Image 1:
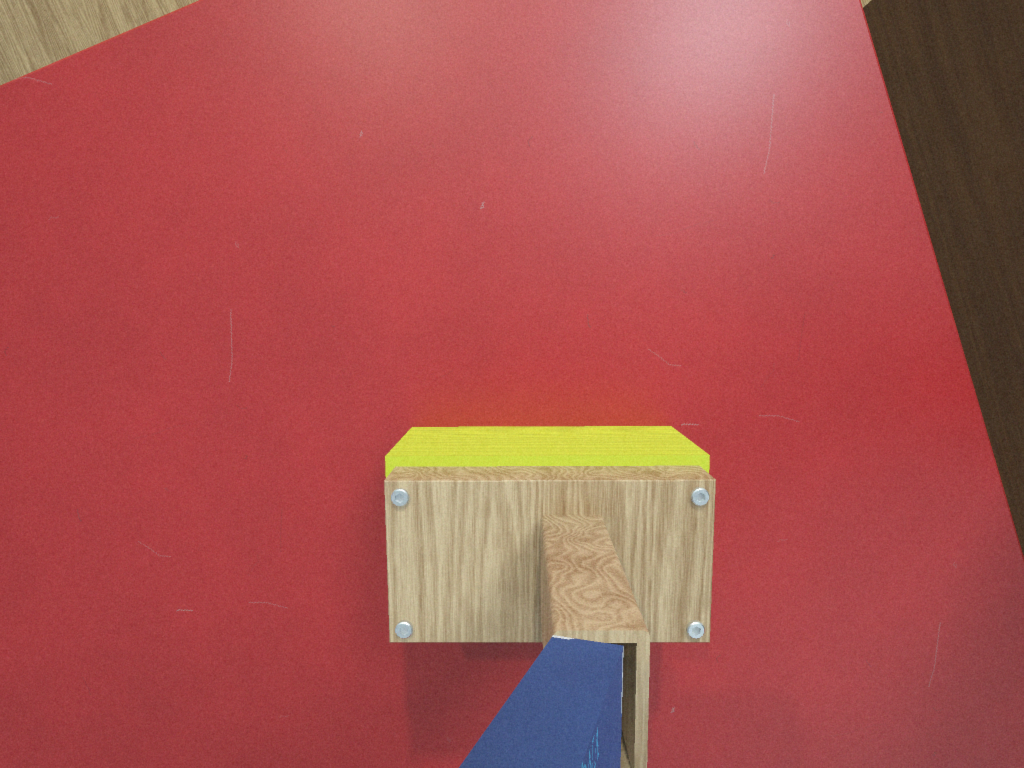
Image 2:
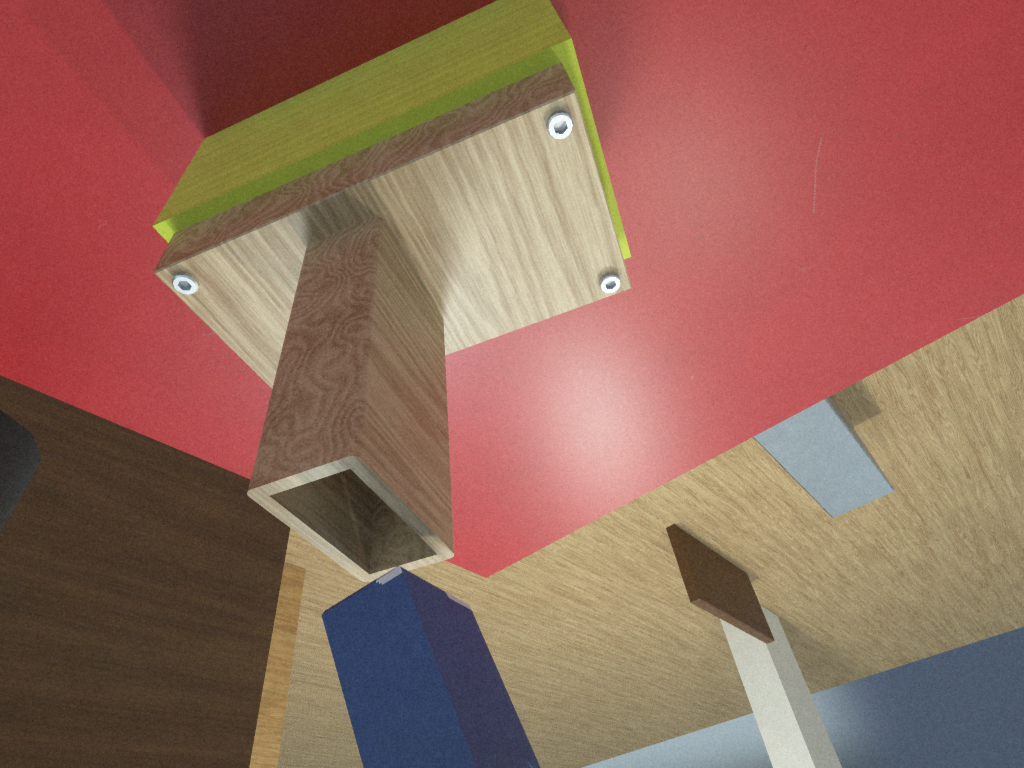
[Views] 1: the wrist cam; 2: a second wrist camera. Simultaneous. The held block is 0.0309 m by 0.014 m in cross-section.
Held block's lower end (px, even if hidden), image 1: [585, 719]
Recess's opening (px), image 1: [600, 711]
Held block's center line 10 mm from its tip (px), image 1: [575, 745]
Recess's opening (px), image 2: [360, 527]
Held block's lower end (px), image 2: [403, 606]
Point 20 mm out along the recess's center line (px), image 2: [352, 638]
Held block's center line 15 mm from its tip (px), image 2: [434, 691]
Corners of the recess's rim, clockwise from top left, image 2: [269, 495], [350, 468], [437, 554], [369, 574]
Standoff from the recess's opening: 13.1 mm
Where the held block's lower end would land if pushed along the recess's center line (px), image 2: [404, 539]
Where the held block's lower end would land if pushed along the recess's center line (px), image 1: [579, 678]

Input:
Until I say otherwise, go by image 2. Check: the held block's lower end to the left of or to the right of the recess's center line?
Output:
Right

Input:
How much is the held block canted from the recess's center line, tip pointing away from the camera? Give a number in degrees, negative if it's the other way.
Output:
-1

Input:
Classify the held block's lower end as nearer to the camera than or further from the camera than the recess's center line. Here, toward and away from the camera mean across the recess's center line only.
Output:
Further

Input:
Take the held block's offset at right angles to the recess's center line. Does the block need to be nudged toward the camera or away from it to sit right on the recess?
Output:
Toward it

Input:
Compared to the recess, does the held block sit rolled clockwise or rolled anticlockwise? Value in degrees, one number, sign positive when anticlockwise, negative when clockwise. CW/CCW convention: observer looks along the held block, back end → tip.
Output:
-1

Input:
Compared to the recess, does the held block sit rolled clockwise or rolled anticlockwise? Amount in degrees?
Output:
1° clockwise

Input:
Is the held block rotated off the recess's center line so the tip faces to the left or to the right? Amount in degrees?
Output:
20° left

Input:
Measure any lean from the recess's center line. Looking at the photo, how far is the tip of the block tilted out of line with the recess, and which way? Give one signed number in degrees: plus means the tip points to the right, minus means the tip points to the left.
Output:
-20°

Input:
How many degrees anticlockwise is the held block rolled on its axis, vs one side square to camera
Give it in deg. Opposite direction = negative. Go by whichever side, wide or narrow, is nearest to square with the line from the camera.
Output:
19
